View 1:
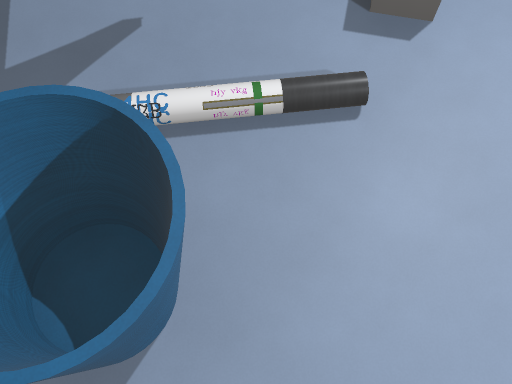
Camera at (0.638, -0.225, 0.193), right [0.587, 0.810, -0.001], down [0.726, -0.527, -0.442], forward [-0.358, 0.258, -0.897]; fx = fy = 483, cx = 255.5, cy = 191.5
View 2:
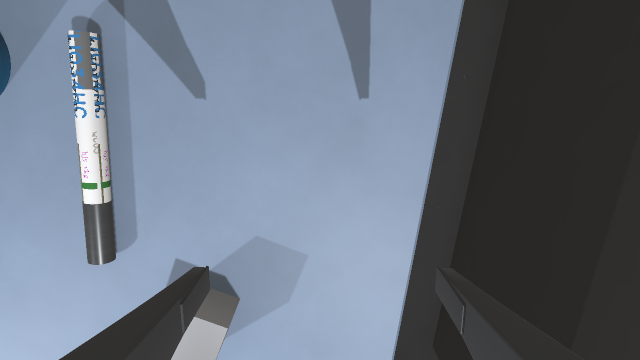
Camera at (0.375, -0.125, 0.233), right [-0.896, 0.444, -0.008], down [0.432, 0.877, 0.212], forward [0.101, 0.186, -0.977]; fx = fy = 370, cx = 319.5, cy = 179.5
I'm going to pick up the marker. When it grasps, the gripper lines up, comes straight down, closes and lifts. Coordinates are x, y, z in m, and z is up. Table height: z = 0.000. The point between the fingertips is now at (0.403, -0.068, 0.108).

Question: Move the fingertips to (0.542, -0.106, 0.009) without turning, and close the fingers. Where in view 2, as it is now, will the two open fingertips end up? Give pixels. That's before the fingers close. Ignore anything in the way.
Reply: (40, 243) and (167, 244)

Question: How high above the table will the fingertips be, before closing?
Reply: 0.009 m

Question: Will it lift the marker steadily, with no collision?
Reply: Yes

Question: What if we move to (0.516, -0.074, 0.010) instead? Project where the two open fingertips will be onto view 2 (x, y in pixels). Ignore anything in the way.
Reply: (99, 269) and (225, 270)

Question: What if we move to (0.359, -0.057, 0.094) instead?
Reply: (327, 238) and (537, 239)

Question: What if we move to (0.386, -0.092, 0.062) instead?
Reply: (244, 174) and (420, 174)
